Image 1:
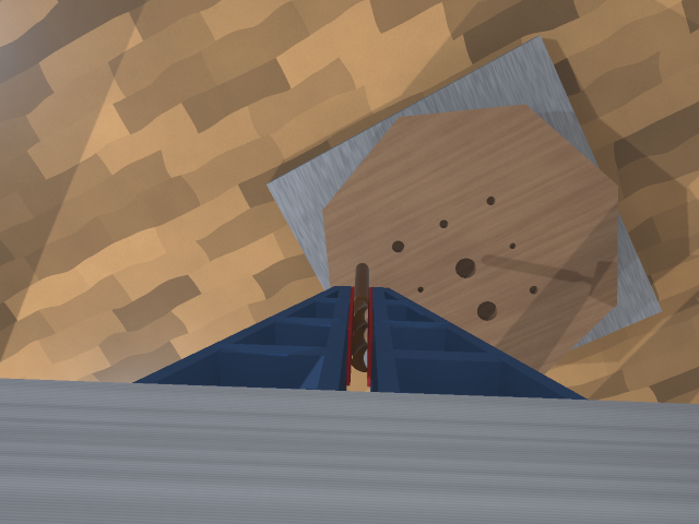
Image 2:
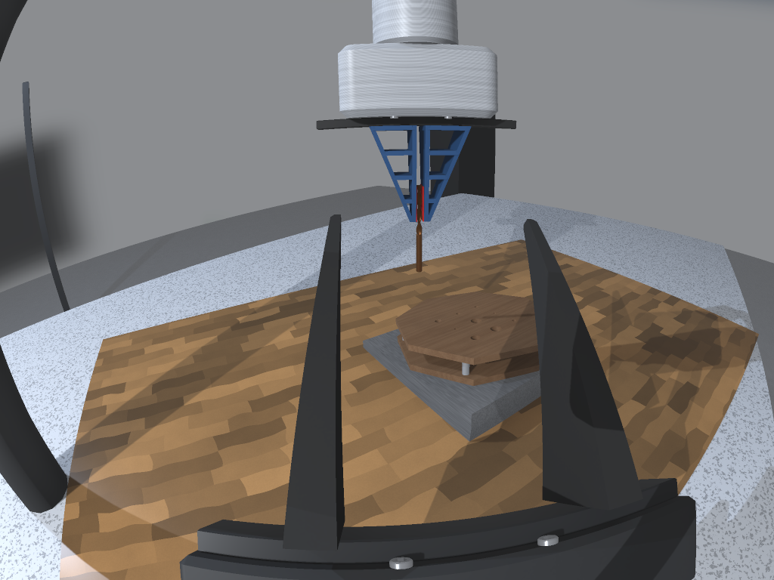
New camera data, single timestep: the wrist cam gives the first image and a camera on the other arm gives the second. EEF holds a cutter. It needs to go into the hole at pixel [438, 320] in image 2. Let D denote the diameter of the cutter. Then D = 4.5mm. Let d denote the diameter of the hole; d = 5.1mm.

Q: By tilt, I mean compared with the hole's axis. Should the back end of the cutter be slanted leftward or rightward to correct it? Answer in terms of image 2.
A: It should be slanted leftward.
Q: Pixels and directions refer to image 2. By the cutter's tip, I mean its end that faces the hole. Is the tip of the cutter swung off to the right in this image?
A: No.
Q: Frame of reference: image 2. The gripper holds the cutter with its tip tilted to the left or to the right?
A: The tip is tilted to the left.
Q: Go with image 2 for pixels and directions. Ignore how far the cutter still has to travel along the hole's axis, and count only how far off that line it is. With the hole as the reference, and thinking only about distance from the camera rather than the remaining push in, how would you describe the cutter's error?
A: Closer to the camera than the target
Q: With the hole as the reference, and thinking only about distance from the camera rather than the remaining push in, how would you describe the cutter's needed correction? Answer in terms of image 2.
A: Further from the camera
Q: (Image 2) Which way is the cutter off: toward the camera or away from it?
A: Toward the camera, 1.5 mm.
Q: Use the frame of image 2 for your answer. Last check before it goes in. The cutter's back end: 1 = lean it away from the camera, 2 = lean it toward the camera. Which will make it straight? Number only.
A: 1
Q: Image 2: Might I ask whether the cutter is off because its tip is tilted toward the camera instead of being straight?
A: No
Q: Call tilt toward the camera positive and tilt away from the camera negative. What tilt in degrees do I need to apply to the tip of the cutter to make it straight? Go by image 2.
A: +5°
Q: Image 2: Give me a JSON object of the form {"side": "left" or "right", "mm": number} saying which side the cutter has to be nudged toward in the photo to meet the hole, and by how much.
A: {"side": "right", "mm": 12.2}
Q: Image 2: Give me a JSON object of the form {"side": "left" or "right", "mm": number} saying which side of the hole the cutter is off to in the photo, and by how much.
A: {"side": "left", "mm": 12.2}
